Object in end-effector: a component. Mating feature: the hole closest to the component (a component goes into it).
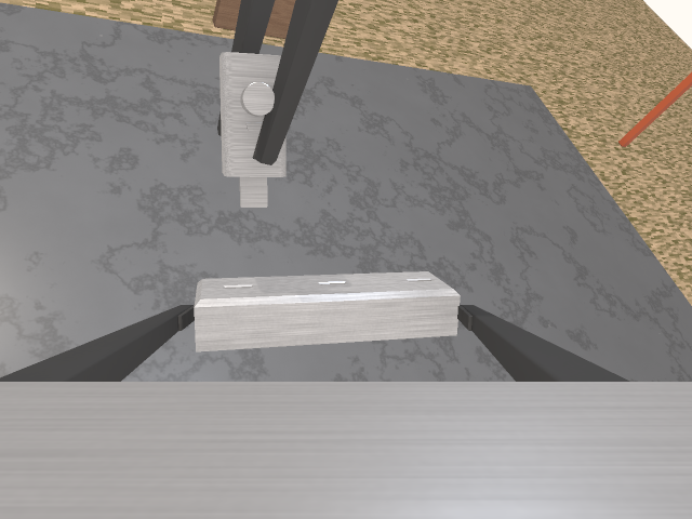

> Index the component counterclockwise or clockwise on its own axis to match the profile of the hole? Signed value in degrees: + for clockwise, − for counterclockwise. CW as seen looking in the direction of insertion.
3
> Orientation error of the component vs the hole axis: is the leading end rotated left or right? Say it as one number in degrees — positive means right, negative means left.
0
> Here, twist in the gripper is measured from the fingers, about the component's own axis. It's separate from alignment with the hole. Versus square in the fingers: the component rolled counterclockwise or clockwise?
clockwise
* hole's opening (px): (238, 286)
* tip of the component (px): (253, 207)
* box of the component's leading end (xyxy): [240, 206, 266, 207]
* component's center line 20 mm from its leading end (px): (252, 141)
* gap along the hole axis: 26.0 mm
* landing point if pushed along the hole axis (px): (254, 286)
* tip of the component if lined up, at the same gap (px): (236, 206)
